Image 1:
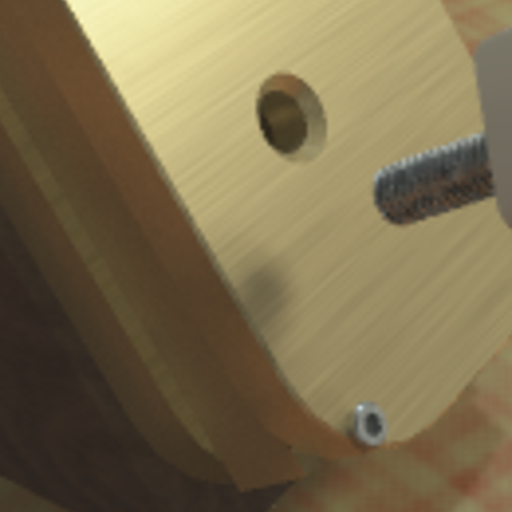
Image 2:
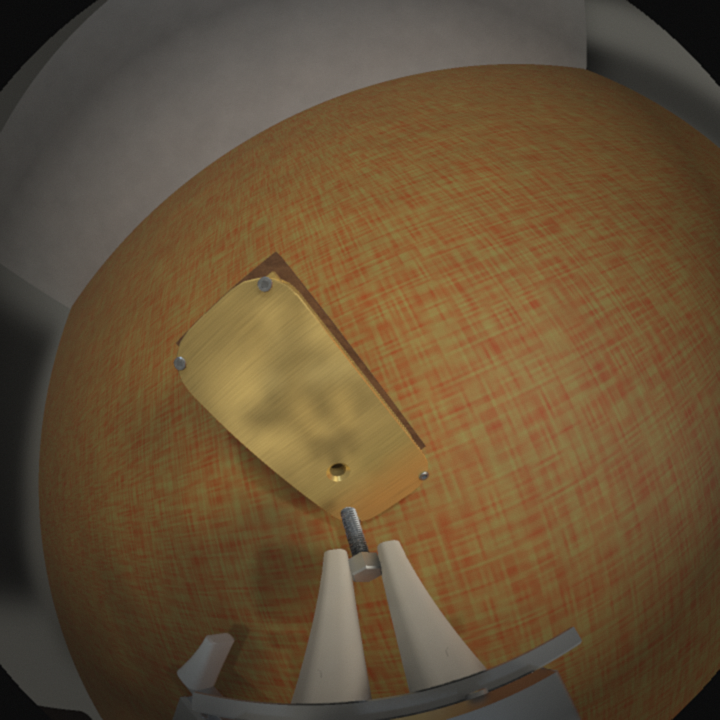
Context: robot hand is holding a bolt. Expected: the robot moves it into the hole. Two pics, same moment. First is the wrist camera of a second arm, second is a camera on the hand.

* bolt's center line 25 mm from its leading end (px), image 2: [364, 566]
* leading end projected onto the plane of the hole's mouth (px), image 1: [309, 225]
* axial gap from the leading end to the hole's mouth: 11 mm
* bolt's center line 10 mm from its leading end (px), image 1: [474, 169]
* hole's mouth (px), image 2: [338, 472]
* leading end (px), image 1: [392, 196]
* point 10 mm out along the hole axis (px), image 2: [342, 489]
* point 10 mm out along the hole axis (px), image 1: [364, 89]
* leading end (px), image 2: [347, 511]
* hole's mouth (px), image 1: [292, 117]
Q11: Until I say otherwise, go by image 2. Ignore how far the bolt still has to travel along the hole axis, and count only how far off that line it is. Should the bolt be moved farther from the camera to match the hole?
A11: No
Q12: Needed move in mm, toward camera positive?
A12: 11 mm
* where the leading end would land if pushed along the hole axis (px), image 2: [342, 491]
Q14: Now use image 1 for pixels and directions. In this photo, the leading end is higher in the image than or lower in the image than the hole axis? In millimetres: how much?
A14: lower, 10 mm
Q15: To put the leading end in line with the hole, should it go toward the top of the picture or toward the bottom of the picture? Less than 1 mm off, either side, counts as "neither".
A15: up
